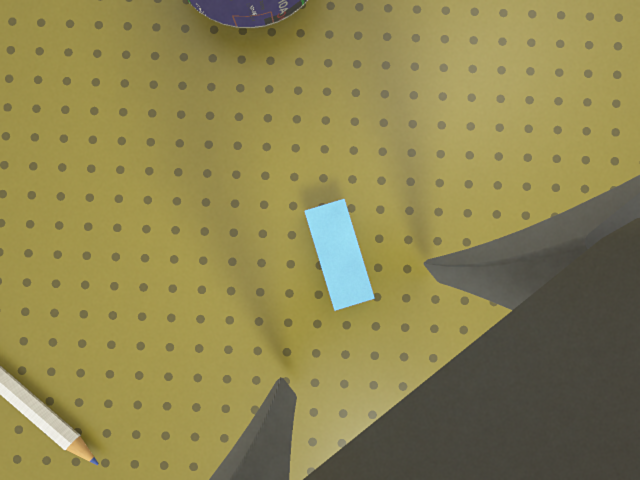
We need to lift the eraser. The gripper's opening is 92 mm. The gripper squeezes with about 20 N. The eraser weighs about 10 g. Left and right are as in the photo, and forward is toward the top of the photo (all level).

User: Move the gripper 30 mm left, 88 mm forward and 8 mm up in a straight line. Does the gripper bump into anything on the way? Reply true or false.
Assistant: false
